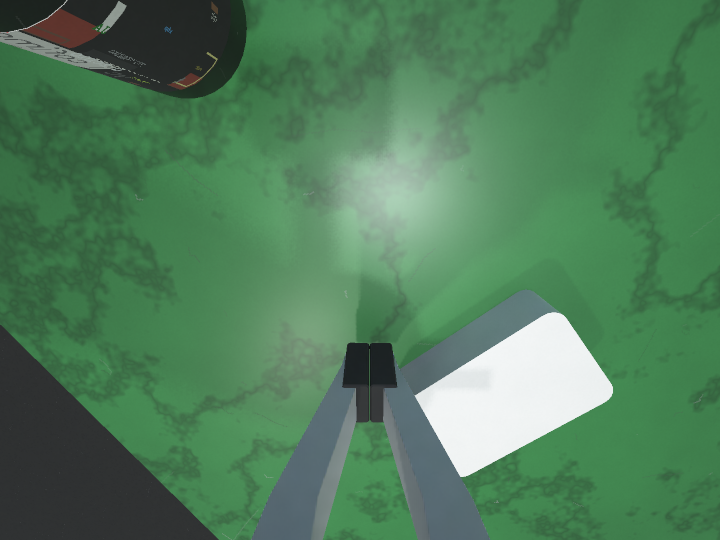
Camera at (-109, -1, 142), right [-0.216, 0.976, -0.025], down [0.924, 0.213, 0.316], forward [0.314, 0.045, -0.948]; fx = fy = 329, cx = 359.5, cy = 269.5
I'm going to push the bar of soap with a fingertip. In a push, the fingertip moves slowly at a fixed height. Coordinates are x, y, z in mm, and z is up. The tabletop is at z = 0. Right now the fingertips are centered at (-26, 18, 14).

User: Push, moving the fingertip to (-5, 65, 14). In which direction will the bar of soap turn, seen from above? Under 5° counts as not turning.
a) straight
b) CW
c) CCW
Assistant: c

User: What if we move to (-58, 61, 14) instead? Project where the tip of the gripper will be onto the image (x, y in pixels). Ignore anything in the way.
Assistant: (484, 316)

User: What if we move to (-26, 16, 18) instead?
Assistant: (365, 363)

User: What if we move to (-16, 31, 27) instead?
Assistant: (392, 401)
